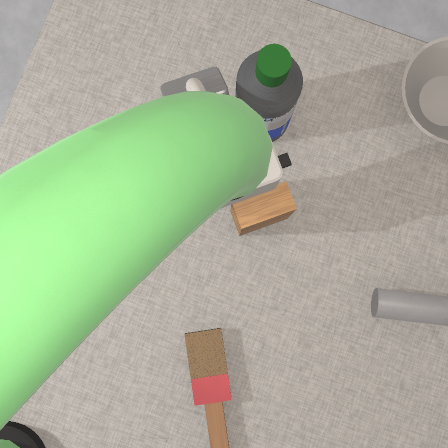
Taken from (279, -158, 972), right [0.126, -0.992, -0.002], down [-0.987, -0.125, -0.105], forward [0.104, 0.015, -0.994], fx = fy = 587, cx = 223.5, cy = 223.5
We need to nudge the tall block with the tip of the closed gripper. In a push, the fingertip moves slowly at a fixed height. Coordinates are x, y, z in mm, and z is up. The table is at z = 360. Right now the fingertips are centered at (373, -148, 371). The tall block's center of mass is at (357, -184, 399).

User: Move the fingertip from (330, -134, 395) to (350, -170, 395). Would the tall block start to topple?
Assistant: No.

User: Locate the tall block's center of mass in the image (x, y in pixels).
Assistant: (261, 210)
